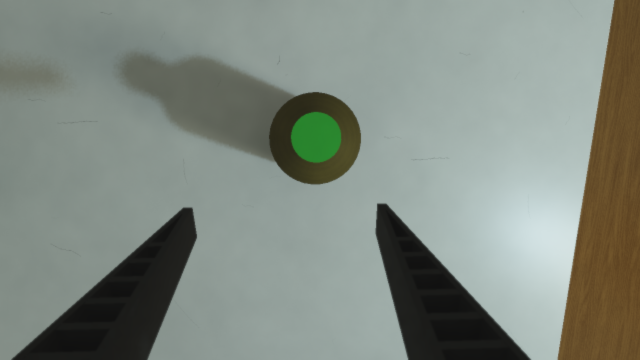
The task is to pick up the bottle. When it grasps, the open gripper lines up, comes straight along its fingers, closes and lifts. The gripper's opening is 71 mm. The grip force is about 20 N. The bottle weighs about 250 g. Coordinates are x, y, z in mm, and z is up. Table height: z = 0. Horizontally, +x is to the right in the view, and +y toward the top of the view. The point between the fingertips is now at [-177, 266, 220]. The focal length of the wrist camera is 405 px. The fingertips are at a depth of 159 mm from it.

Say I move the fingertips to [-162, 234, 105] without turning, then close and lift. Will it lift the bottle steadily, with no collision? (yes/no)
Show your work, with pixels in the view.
Open fingertips: [265, 236] and [369, 233]
Their height above the table: 105 mm
Way in: clear.
Between the pads: nothing. They close 46 mm to the side of it.
Answer: no
